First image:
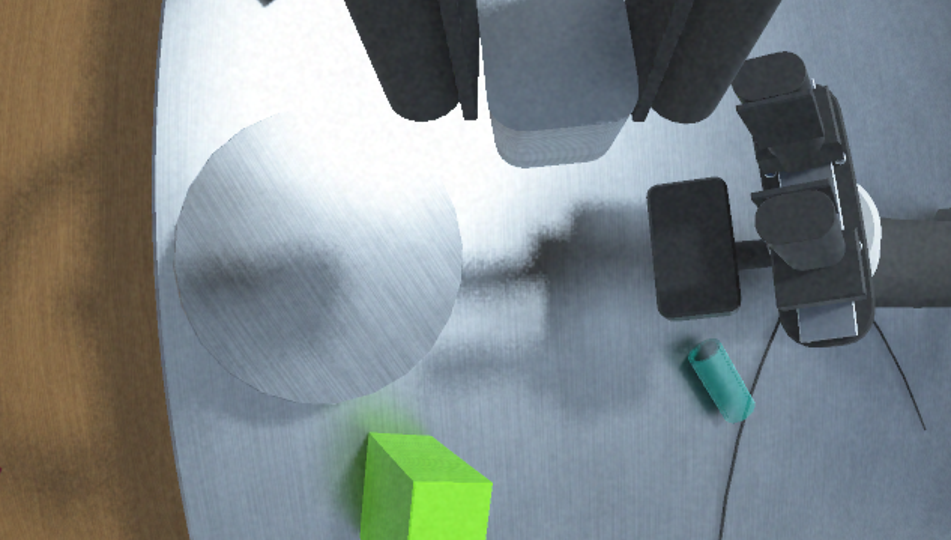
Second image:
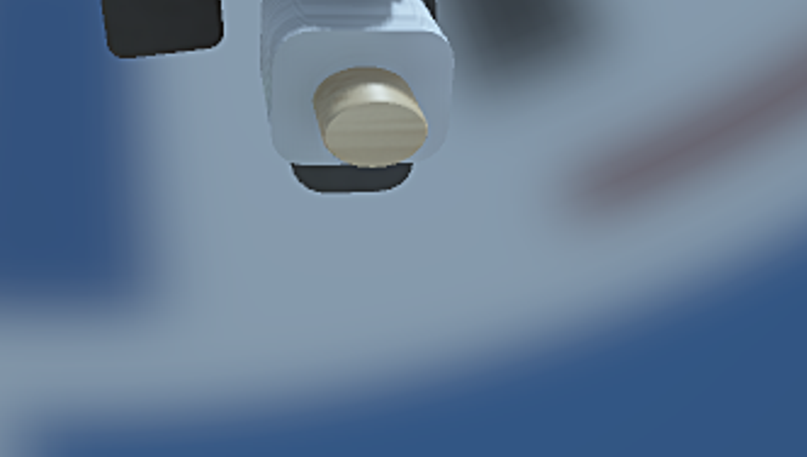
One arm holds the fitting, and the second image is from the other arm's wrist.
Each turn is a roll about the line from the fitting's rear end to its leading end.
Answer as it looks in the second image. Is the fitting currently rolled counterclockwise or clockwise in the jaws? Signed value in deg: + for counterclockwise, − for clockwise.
-6.3
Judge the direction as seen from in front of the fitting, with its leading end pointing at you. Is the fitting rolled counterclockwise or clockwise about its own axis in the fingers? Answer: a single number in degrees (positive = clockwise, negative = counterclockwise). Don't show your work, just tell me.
+6.3
